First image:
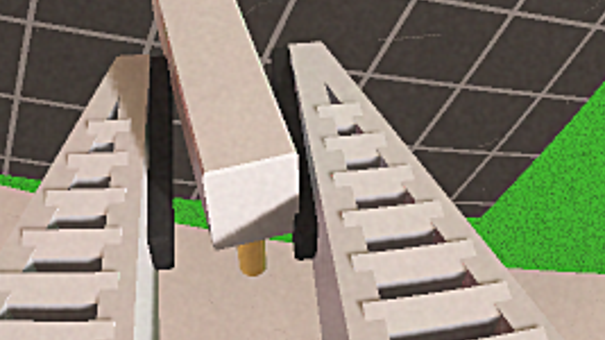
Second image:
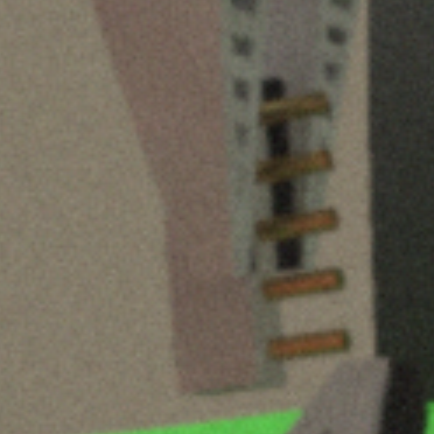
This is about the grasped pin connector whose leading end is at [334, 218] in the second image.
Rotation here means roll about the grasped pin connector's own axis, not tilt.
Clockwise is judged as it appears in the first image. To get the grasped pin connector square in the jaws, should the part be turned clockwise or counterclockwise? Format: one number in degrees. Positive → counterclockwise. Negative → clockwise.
-10
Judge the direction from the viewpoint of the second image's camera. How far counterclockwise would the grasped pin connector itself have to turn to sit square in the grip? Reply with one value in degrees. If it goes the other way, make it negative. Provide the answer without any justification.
10
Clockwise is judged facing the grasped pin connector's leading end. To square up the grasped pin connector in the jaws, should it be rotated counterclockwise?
yes
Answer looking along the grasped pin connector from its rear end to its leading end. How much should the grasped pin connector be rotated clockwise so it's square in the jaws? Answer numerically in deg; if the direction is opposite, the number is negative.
10
